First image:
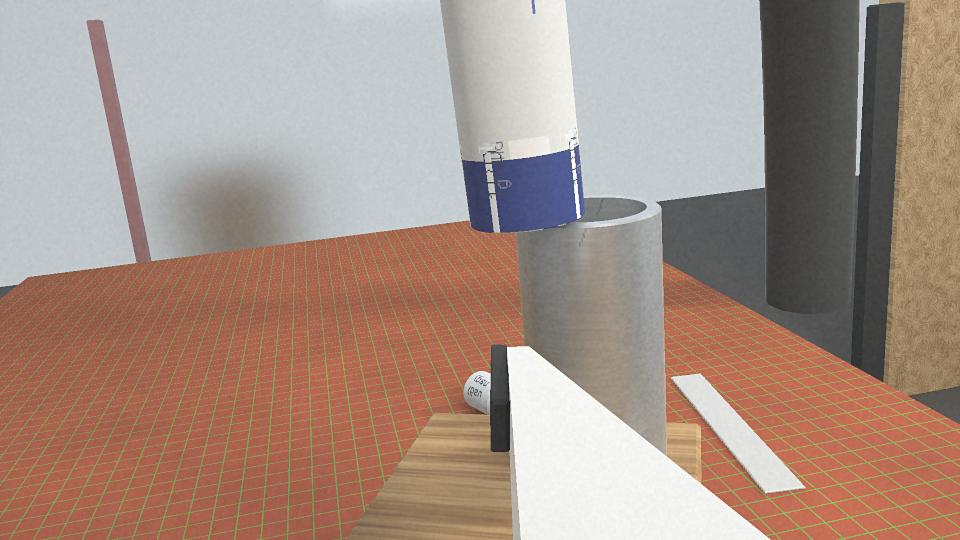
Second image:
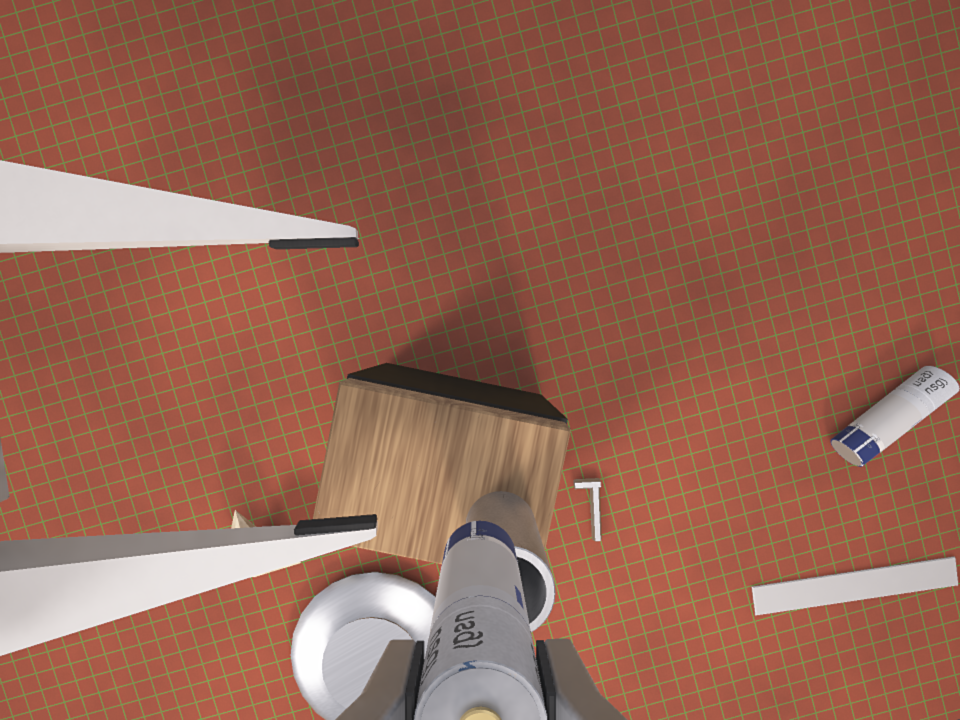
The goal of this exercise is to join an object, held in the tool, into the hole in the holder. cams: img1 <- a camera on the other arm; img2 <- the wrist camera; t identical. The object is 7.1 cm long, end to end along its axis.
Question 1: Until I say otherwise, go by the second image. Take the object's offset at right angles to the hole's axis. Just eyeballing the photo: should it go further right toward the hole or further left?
It should go further right.

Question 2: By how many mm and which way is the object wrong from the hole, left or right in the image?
7.6 mm left

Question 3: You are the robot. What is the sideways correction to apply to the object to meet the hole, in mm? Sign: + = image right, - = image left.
+7.6 mm

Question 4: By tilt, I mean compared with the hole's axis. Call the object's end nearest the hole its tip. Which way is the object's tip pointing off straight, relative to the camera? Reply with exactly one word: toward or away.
away

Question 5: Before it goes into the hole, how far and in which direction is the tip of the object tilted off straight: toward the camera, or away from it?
2.5° away from the camera

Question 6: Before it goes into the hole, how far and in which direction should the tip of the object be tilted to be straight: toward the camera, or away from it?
2.5° toward the camera

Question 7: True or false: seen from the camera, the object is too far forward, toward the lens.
True

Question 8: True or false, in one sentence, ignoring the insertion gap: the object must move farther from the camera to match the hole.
True, it must move farther from the camera.

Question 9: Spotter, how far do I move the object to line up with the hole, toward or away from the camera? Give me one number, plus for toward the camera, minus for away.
-11.8 mm
